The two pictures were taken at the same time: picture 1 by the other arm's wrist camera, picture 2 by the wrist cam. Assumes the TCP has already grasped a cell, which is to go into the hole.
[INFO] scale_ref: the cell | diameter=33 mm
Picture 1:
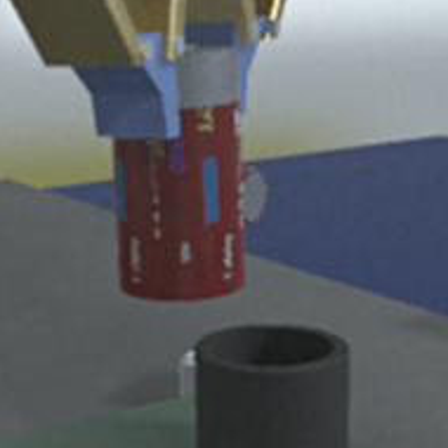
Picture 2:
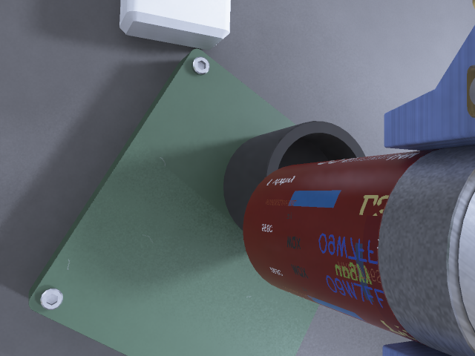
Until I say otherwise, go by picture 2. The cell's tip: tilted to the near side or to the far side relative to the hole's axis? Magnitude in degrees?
0 degrees

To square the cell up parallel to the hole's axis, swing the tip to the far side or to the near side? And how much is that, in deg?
0 degrees
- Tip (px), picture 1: [182, 285]

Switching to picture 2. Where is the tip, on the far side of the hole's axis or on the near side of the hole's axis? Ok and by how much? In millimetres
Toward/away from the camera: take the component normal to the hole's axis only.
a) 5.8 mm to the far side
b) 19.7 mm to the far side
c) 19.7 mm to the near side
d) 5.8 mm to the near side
c

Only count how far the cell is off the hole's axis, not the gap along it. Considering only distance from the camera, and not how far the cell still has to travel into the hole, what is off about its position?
It is too close to the camera
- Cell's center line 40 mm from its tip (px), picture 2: [417, 242]

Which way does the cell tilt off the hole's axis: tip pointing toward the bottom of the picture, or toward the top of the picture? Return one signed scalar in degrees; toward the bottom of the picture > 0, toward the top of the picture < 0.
-1

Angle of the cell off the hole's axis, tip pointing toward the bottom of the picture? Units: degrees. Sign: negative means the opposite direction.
-1
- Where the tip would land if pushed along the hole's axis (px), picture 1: [183, 349]
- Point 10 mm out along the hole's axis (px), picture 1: [270, 310]
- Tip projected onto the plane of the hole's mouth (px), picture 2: [266, 224]
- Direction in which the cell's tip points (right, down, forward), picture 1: [0.06, 0.97, 0.24]
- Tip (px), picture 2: [299, 227]
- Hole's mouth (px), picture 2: [322, 185]
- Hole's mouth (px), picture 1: [270, 345]
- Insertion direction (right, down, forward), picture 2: [-0.42, 0.04, 0.91]
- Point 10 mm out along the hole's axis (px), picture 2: [341, 184]

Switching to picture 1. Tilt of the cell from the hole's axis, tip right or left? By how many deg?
Right, 1 degree
